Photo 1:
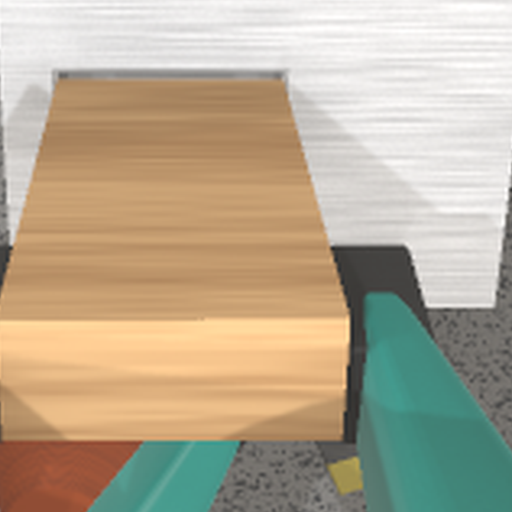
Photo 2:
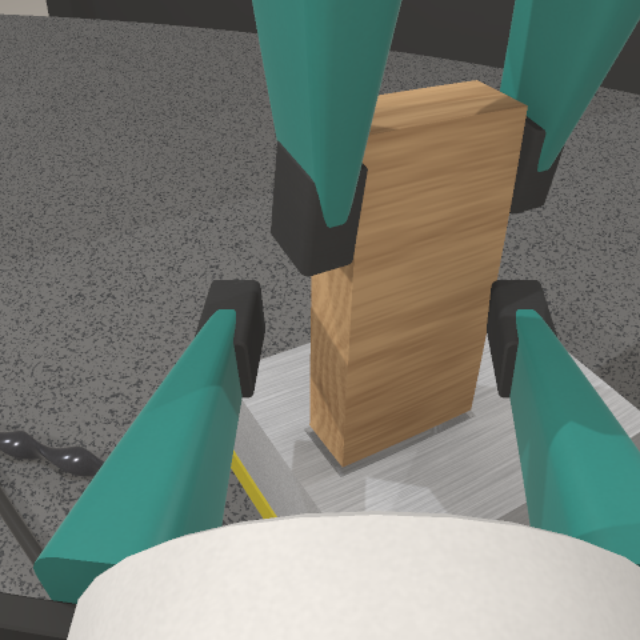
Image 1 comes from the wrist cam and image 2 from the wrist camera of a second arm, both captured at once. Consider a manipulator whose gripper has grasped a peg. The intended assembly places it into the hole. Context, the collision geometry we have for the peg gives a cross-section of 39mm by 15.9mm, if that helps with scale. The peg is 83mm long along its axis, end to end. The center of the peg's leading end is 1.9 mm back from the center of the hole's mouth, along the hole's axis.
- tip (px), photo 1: (170, 122)
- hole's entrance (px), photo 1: (170, 118)
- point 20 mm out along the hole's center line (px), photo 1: (170, 161)
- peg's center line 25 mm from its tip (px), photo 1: (170, 178)
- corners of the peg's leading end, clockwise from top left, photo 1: (57, 79), (283, 79), (279, 164), (60, 164)
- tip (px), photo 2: (392, 418)
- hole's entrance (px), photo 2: (391, 423)
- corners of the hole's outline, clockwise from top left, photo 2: (308, 430), (434, 378), (470, 414), (342, 473)
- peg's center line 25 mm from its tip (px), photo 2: (400, 342)
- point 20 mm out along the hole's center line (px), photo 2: (398, 365)
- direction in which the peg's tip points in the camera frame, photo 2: [-0.06, 0.84, 0.54]
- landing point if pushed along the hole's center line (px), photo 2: (391, 423)
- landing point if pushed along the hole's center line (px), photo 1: (170, 118)

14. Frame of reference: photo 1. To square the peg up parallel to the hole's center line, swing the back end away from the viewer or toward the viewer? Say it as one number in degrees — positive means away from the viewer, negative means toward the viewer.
0

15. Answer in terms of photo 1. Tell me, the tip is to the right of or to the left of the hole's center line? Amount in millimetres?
0 mm

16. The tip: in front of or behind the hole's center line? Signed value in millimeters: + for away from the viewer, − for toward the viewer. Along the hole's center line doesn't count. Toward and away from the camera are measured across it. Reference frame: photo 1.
0

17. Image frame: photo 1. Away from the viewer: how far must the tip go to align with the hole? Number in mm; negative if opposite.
0
